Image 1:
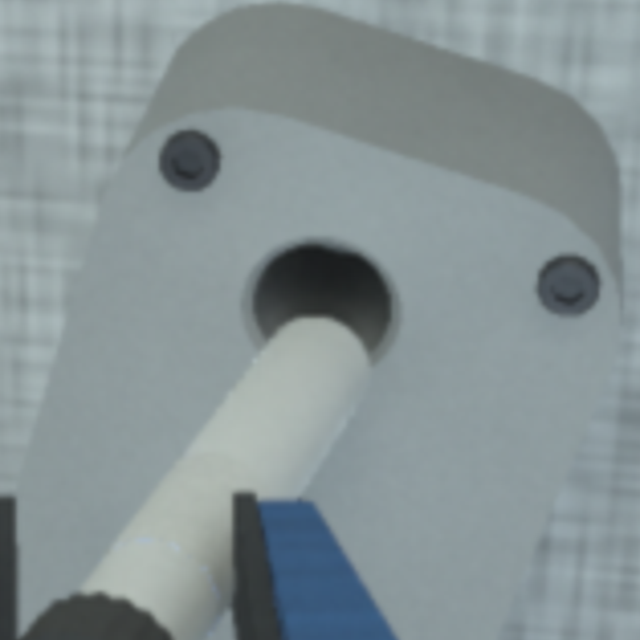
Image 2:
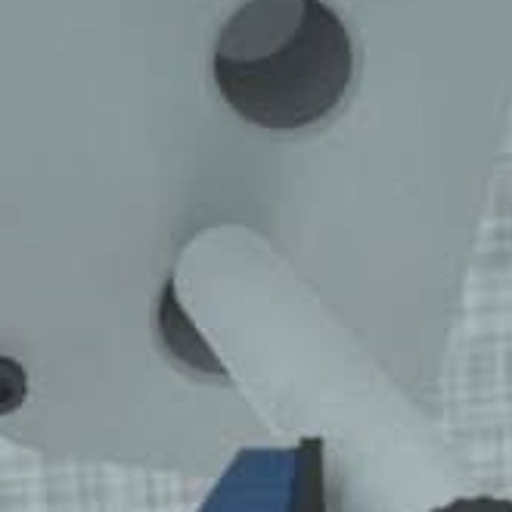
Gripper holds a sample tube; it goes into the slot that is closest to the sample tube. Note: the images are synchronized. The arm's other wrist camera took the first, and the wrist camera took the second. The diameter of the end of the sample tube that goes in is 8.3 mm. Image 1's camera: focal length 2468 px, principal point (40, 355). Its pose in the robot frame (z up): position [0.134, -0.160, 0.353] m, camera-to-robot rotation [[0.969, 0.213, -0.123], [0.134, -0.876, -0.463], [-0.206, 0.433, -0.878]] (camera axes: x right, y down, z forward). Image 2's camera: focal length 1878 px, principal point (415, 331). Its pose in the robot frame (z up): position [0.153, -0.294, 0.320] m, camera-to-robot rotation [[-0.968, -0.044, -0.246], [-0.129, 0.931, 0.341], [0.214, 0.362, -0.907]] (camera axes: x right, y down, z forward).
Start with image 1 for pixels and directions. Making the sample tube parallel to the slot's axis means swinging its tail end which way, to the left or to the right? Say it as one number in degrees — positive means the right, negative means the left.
10

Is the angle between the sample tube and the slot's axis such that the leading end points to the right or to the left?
Right

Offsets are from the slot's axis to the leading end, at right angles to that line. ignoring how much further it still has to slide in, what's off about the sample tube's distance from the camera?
it's too far

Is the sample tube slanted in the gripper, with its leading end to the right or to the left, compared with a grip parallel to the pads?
Right

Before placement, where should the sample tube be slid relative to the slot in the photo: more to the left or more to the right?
It should be slid more to the left.

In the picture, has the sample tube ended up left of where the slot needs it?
No

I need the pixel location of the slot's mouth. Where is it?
(320, 310)

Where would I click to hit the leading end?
(321, 362)

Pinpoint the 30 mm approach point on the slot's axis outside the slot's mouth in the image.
(272, 499)

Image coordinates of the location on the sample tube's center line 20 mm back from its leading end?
(245, 470)

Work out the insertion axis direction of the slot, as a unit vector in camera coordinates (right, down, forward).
[0.21, -0.43, 0.88]

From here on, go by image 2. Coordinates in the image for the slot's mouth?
(226, 315)

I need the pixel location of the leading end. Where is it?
(221, 270)

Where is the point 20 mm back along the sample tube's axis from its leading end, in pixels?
(303, 372)

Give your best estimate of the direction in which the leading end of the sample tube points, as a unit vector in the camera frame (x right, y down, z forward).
[-0.37, -0.38, 0.85]

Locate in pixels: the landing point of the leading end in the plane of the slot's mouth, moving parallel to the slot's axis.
(220, 267)

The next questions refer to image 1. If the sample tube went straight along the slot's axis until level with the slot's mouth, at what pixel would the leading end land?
(322, 358)
